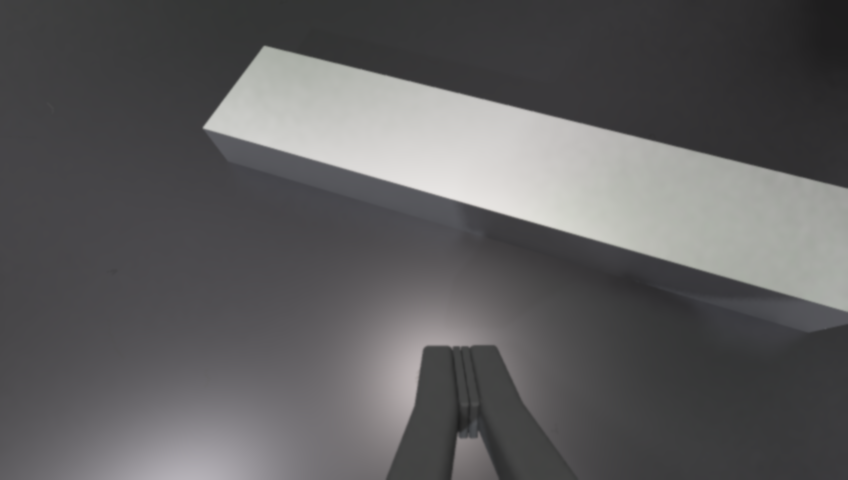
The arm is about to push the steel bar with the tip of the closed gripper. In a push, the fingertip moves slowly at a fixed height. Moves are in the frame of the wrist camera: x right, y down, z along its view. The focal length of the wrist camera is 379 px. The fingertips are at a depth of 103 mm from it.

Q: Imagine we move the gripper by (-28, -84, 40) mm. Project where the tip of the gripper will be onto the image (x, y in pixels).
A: (376, 103)

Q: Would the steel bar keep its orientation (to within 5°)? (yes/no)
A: no

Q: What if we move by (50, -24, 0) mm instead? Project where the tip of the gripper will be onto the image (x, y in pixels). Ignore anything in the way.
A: (643, 272)
